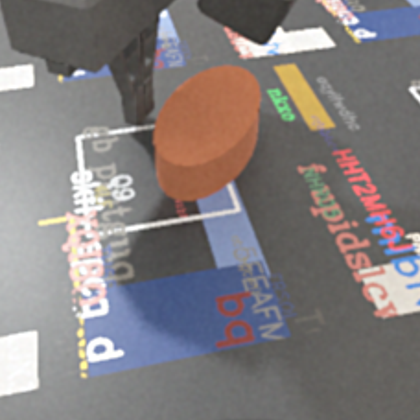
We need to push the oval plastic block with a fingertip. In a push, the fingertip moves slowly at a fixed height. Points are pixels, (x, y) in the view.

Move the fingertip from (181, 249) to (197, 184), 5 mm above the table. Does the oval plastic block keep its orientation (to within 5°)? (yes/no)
yes
